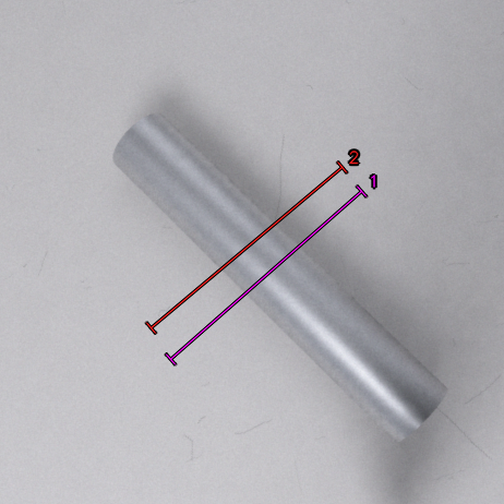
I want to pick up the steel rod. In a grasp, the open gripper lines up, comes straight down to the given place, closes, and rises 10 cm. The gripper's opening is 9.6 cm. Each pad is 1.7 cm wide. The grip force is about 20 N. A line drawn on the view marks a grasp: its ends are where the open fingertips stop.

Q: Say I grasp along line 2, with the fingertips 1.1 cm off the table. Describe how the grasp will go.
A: It's held firmly, and lifts cleanly.
